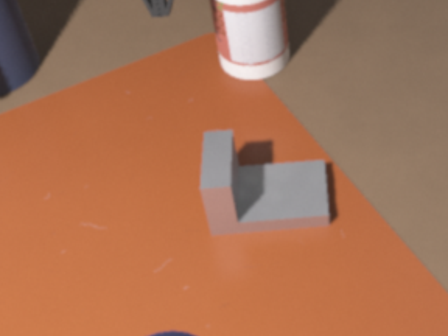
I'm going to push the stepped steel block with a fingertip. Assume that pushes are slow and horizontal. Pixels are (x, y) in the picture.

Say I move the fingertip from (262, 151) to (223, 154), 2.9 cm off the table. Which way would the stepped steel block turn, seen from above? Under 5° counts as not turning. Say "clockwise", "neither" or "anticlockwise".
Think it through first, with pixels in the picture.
In the picture, it goes mostly left.
The center of mass is at (248, 188). Projected to the push's height, it's at (246, 176).
The push's line passes above the center of mass.
Pushing left, above the center of mass, turns it counterclockwise.
Answer: anticlockwise
